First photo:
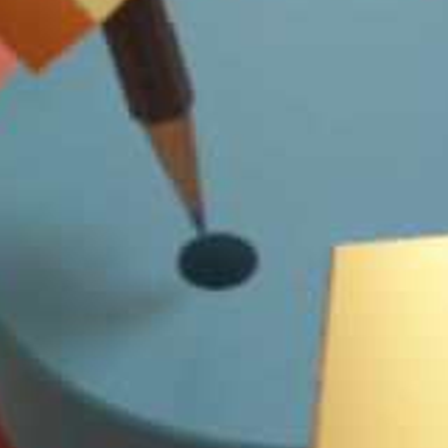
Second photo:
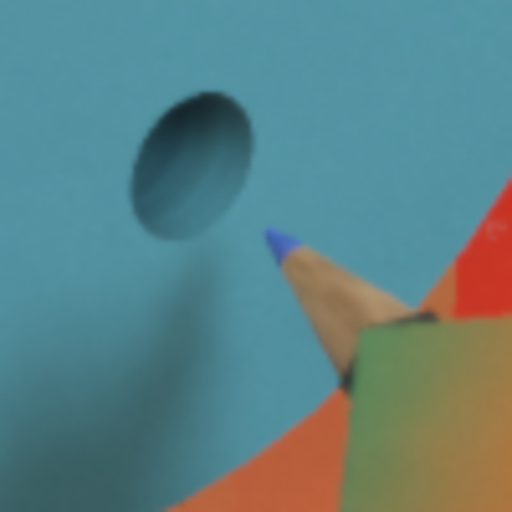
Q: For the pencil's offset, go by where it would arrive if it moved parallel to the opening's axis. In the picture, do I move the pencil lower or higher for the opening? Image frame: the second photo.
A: Move it higher in the picture.
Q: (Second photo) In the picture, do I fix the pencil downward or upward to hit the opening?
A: Fix it upward in the picture.
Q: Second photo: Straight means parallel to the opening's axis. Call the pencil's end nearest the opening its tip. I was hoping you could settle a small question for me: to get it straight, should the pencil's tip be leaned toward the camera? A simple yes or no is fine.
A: Yes
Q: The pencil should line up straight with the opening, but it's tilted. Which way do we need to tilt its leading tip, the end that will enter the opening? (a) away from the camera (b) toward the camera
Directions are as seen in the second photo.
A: b
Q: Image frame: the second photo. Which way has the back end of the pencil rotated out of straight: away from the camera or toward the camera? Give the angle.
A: Toward the camera, 13.4°
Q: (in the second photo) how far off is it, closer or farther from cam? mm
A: farther, 2.2 mm
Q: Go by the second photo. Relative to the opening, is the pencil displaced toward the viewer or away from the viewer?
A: Away from the viewer
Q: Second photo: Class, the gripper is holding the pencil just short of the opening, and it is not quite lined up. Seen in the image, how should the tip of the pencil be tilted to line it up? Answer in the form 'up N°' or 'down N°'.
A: down 10.4°
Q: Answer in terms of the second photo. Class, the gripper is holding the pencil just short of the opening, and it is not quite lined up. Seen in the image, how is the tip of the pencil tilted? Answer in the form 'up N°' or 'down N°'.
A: up 10.4°
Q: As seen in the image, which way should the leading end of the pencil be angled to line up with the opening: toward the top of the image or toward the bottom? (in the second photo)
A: bottom
